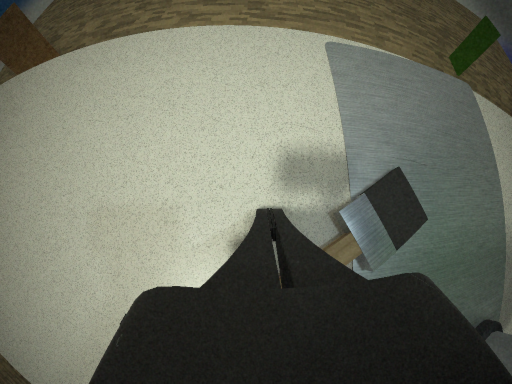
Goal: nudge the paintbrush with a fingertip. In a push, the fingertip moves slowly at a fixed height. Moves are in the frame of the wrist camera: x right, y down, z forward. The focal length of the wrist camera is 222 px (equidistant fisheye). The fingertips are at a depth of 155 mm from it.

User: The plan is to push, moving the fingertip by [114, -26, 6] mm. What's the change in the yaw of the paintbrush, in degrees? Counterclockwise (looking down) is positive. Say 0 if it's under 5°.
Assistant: -11
